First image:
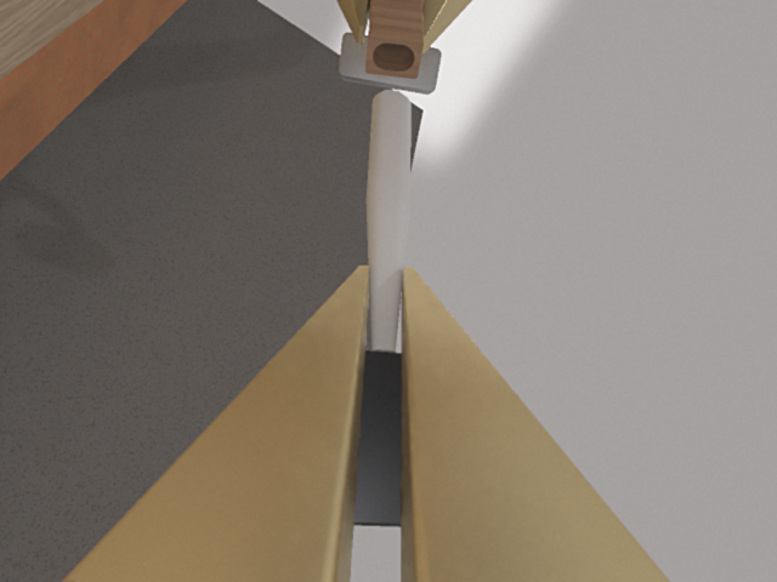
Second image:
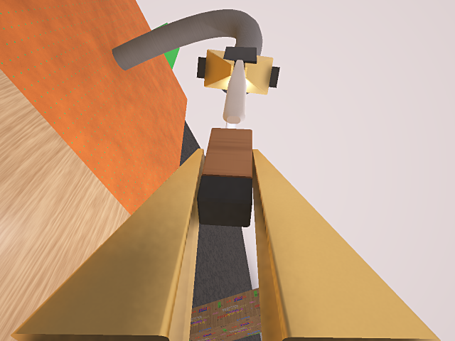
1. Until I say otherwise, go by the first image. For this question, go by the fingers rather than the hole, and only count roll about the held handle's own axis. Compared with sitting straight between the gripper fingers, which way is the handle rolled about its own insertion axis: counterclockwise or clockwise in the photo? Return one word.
clockwise
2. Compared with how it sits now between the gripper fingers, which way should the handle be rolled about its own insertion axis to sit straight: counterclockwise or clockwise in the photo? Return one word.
counterclockwise
